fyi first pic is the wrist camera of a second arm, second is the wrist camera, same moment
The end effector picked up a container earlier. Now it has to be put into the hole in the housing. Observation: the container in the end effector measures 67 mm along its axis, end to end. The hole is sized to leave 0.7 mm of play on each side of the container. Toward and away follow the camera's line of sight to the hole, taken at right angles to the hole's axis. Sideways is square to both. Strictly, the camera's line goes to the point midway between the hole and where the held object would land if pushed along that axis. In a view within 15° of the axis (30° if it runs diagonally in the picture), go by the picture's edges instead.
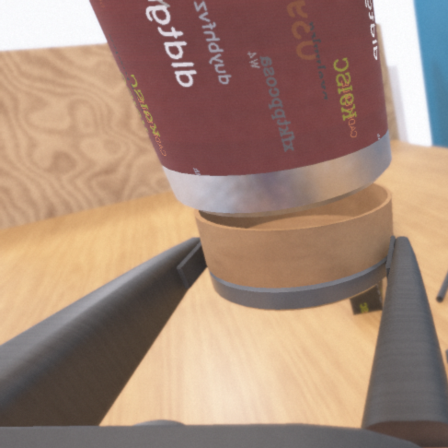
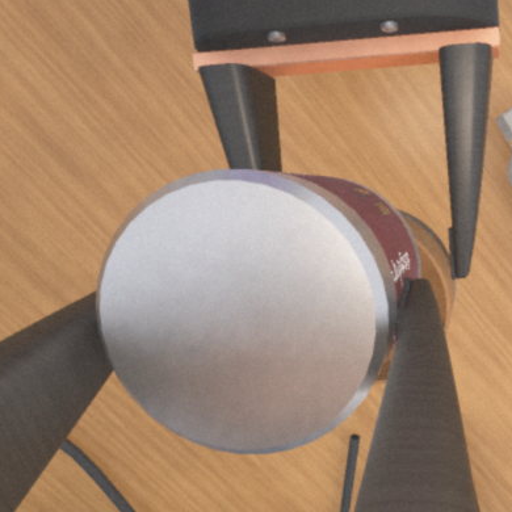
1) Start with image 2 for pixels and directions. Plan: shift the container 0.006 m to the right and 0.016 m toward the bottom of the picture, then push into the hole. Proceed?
Not yet. Tilt the container's tail end 3° to the left and 9° toward the bottom of the picture, pivoting on its leading end. Then make that move, and guide it straight in.

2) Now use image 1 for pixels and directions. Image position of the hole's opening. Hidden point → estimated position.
[299, 197]

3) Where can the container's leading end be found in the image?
[291, 173]

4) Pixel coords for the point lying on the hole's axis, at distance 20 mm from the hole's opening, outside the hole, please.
[289, 131]

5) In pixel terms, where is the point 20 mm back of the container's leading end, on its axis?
[270, 93]

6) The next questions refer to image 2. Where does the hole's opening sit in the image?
[362, 305]

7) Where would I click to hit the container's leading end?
[331, 268]

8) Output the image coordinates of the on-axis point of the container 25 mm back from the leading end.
[306, 282]

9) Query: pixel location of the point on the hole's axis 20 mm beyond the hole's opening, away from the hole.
[345, 329]

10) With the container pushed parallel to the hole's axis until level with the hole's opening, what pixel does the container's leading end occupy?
[341, 258]

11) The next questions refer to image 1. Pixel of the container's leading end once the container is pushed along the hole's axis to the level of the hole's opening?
[297, 214]

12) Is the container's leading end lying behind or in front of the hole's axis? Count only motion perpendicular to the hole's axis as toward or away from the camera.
in front

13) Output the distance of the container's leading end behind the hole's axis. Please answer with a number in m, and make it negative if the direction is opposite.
-0.016
